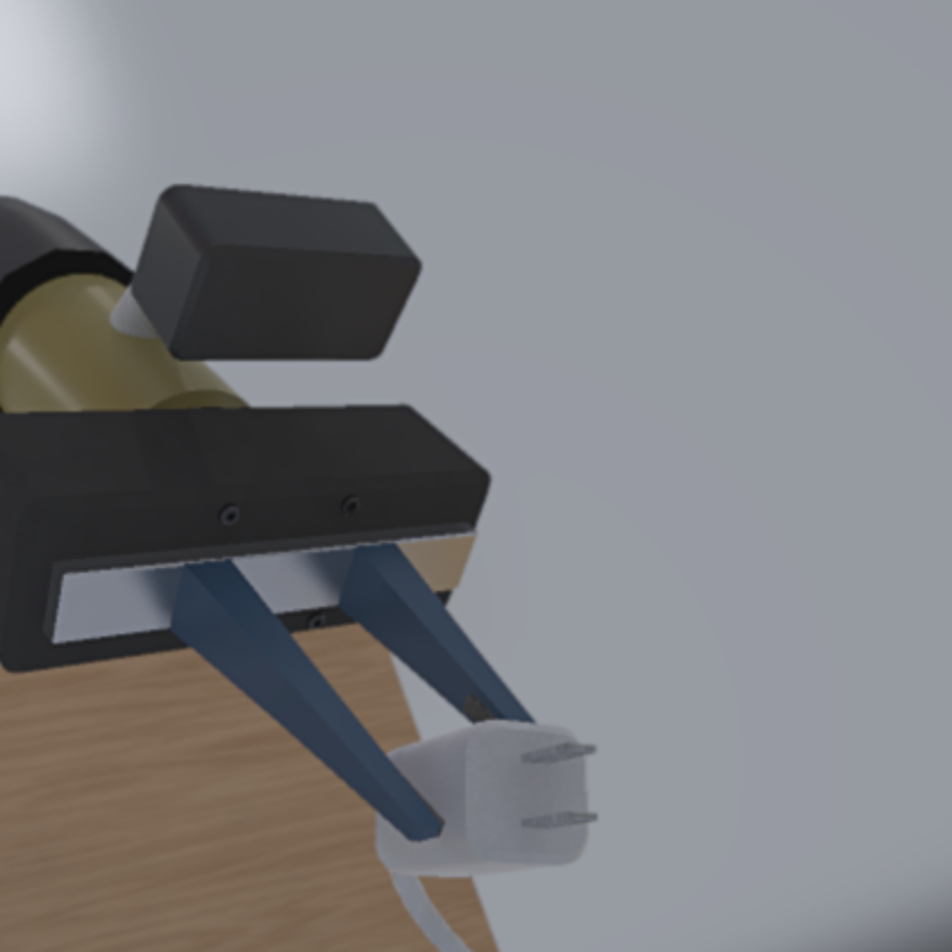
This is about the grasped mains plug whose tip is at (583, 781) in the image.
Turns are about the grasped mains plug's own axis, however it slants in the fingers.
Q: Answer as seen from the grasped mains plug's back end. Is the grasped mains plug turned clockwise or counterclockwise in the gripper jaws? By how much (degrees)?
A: Counterclockwise, 16.3 deg
